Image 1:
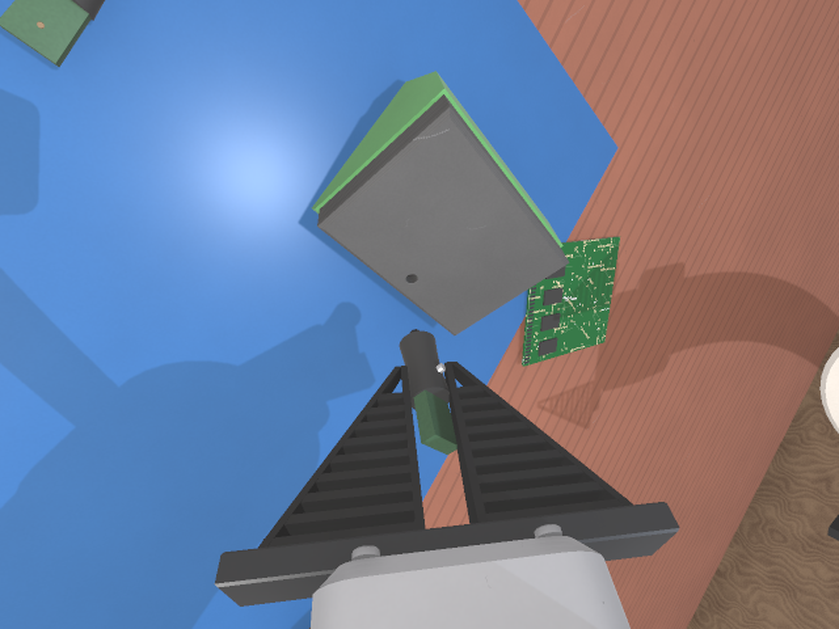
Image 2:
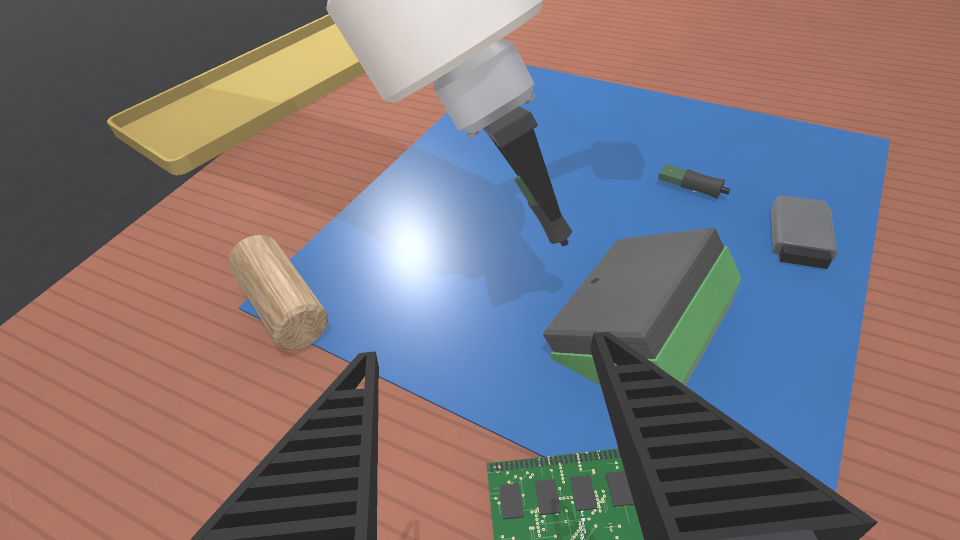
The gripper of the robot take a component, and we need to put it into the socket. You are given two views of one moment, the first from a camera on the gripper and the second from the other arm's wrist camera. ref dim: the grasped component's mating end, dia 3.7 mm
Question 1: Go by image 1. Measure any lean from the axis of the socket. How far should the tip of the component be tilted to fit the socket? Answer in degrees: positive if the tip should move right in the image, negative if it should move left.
+4.2°
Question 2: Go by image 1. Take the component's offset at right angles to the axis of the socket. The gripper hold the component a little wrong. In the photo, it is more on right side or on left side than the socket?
Left side
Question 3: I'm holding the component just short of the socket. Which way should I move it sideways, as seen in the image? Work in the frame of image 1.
Right.
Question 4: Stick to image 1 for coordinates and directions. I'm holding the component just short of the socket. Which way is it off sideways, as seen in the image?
Left.
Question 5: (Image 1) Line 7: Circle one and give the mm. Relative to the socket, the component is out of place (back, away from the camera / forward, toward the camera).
Back, away from the camera, 3 mm
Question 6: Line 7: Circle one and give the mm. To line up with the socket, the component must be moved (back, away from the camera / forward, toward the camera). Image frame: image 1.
Forward, toward the camera, 3 mm
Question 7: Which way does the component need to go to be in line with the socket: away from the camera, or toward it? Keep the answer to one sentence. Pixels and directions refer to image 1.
It needs to go toward the camera.
